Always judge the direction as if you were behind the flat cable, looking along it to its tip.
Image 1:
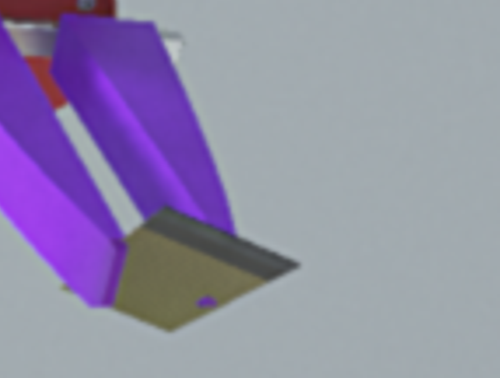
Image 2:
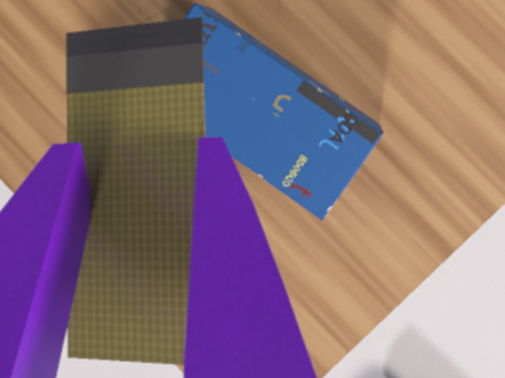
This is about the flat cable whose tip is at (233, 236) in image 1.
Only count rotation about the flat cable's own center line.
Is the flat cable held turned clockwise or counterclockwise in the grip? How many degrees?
counterclockwise, 22.3°
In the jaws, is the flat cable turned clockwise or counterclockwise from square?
counterclockwise
